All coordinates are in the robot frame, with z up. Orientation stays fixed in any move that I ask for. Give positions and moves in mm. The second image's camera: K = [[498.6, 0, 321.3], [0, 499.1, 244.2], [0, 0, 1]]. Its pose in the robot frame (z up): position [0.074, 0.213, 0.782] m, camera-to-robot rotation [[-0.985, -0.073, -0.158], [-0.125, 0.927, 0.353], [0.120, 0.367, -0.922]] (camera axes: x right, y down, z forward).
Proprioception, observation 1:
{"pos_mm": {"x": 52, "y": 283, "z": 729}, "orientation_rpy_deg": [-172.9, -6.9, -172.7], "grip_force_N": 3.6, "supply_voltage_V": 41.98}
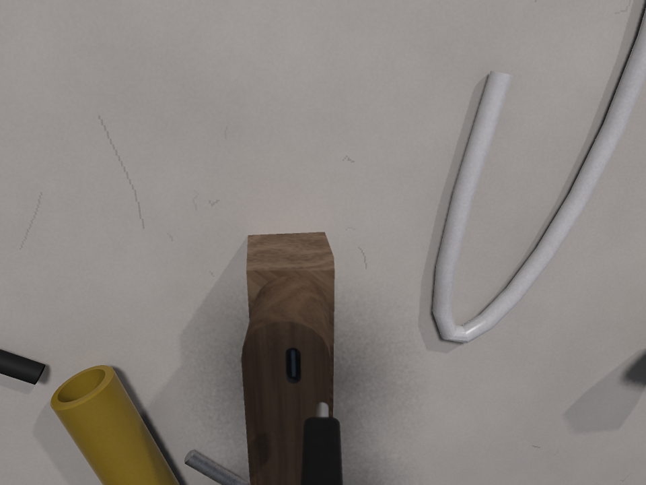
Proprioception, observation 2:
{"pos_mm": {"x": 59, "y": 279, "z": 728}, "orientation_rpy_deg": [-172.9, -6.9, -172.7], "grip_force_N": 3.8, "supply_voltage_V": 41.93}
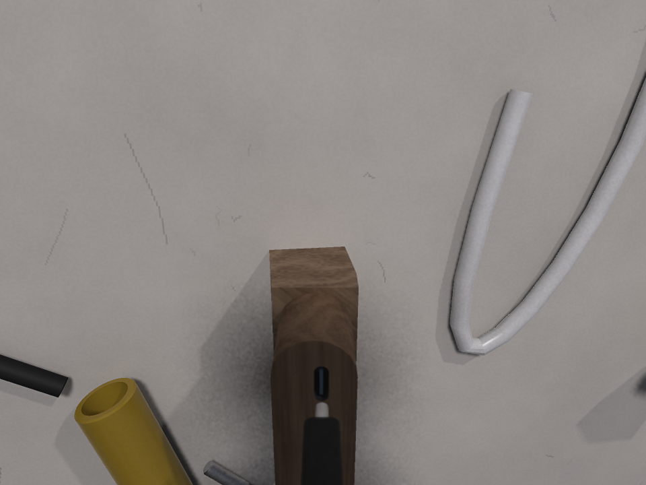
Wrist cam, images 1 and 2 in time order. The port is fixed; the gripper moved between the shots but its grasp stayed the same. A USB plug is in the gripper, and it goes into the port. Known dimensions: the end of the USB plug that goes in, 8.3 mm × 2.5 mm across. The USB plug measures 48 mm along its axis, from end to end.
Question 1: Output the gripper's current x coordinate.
59 mm
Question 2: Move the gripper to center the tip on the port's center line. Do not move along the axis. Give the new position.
{"x": 59, "y": 279, "z": 728}
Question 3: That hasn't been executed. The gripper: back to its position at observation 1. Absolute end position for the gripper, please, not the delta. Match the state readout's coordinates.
{"x": 52, "y": 283, "z": 729}
